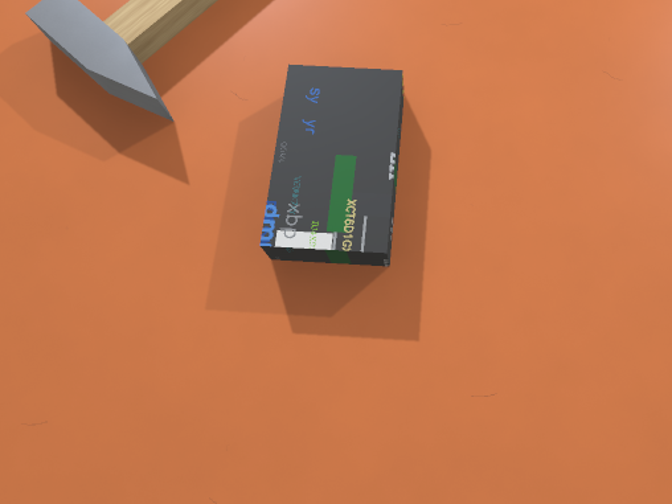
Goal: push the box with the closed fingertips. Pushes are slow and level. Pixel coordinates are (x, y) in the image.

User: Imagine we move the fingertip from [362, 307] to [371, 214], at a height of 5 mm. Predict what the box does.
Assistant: It slides, and turns counterclockwise by about 10° (seen from above).
